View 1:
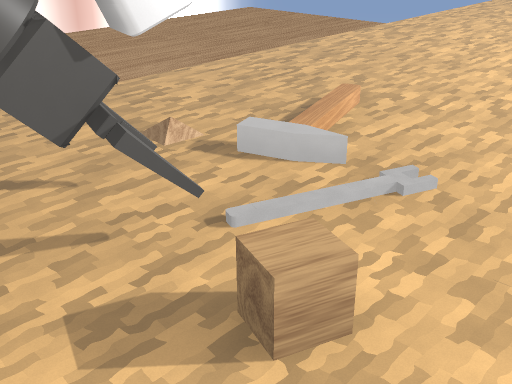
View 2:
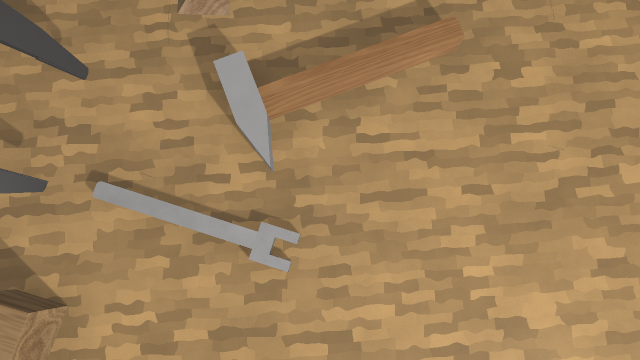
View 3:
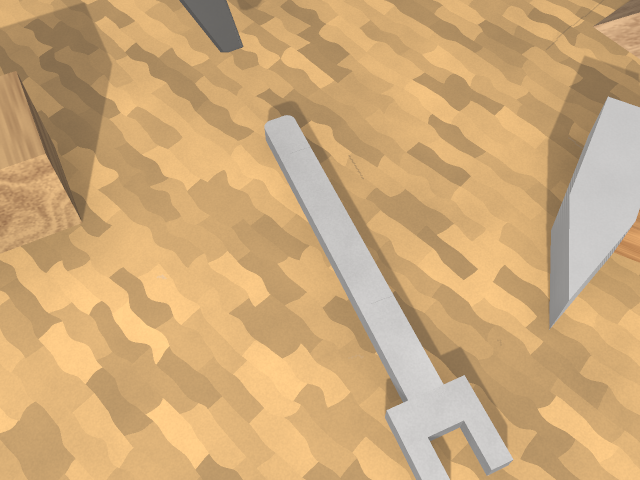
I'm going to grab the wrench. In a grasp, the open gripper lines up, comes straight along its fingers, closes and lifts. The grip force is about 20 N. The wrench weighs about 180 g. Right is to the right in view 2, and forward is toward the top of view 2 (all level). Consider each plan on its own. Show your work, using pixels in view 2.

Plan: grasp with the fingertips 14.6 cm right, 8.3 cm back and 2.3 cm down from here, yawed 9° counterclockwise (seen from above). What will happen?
Open fingertips: [252, 294] and [264, 187]
Their height above the table: 1.0 cm
Way in: clear.
The fingers overlap it by 0.1 cm from their tips.
They meet a corner or a slope.
That's too steep for friction to hold.
Answer: It slips out as the fingers close.

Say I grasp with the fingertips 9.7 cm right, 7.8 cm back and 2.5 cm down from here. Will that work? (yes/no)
Open fingertips: [181, 285] and [212, 183]
Their height above the table: 0.7 cm
Way in: clear.
The fingers overlap it by 0.5 cm from their tips.
Width at the pads: 1.3 cm
Once gripped, the pads press on it head-on.
Weight: about 180 g
Center of mass: [203, 223]
The pads can hold that.
Answer: yes

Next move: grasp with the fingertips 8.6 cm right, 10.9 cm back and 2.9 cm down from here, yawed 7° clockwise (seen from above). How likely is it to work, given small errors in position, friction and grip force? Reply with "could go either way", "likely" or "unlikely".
Open fingertips: [159, 324] and [203, 223]
Their height above the table: 0.4 cm
Way in: a finger hits the wrench at [192, 219].
Answer: unlikely

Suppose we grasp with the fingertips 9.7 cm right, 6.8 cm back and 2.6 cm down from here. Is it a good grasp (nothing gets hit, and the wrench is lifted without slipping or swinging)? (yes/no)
Open fingertips: [182, 272] and [212, 171]
Their height above the table: 0.6 cm
Way in: clear.
The fingers overlap it by 0.6 cm from their tips.
Width at the pads: 1.3 cm
Once gripped, the pads press on it about 5° from head-on.
Weight: about 180 g
Center of mass: [203, 223]
The pads can hold that.
Answer: yes

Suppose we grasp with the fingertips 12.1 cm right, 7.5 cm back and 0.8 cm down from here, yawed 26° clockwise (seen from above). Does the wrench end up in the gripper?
Open fingertips: [185, 271] and [259, 186]
Their height above the table: 2.4 cm
Way in: clear.
Between the pads: nothing. They close 1.9 cm to the side of it.
Answer: No

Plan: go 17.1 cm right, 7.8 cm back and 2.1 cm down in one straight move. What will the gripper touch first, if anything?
Path of the gripper's tip: [66, 129] to [290, 233]
Height above the table: 3.2 cm to 1.1 cm
After 14.3 cm, a finger hits the hammer at [255, 147].
Answer: The hammer
